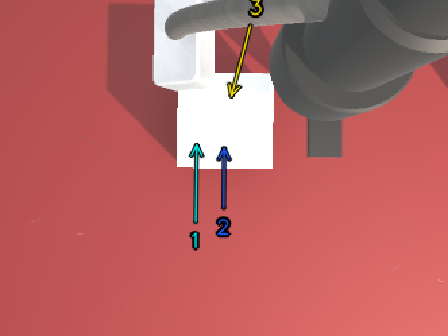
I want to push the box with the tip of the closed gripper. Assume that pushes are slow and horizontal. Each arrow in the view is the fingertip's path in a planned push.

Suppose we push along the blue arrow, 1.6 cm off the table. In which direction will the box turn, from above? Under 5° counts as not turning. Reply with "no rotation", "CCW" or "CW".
no rotation
